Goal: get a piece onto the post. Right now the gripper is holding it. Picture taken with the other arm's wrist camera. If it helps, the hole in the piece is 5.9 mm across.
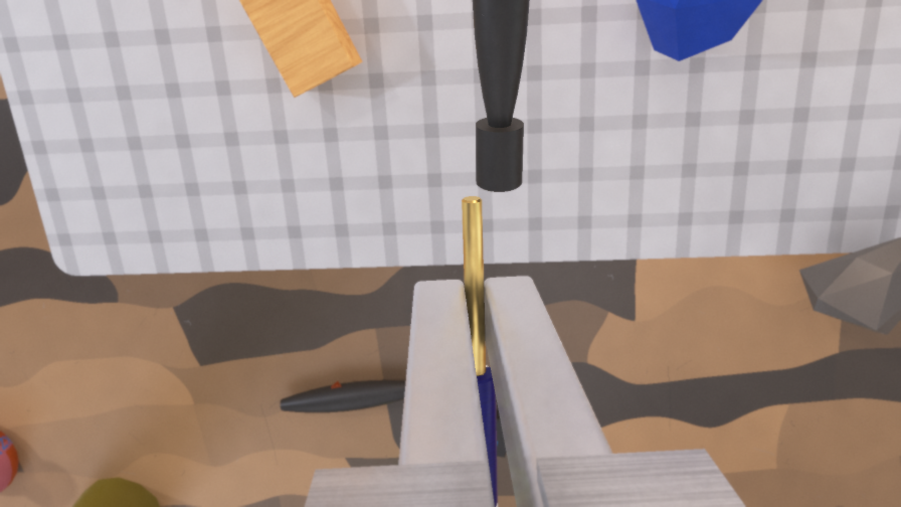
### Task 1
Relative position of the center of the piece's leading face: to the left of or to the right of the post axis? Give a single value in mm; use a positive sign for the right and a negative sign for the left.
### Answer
7
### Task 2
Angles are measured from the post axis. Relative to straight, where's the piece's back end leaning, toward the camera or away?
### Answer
It's leaning toward the camera.
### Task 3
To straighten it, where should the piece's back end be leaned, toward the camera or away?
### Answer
It should be leaned away from the camera.
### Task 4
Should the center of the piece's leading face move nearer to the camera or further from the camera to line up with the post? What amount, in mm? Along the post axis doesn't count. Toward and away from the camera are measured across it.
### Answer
1 mm nearer
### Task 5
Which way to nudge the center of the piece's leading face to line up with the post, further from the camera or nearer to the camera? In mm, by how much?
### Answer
1 mm nearer
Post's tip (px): (471, 198)
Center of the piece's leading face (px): (499, 182)
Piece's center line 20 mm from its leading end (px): (499, 108)
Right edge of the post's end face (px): (480, 198)
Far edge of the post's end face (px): (471, 196)
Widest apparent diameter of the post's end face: 17 px
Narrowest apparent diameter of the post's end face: 5 px
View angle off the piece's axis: 66°
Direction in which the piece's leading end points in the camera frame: [0.03, 0.87, 0.49]
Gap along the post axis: 4 mm
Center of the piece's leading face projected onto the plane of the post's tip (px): (499, 196)
